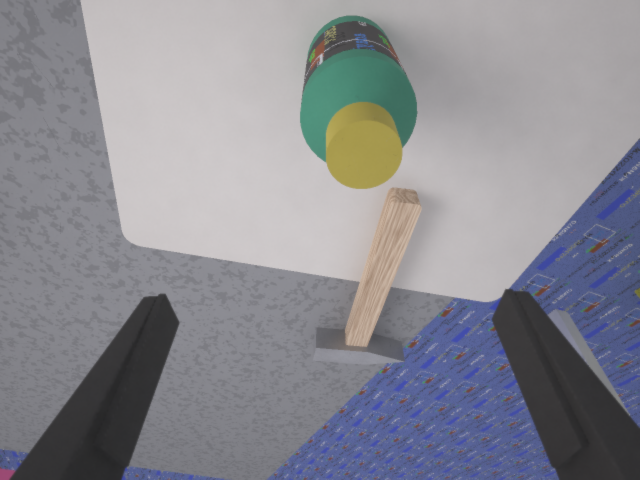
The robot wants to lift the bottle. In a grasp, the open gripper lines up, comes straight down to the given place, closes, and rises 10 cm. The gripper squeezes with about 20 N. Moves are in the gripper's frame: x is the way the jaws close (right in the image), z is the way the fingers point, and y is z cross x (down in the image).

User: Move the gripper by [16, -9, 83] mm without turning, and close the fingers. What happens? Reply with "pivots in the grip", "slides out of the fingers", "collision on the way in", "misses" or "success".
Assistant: success
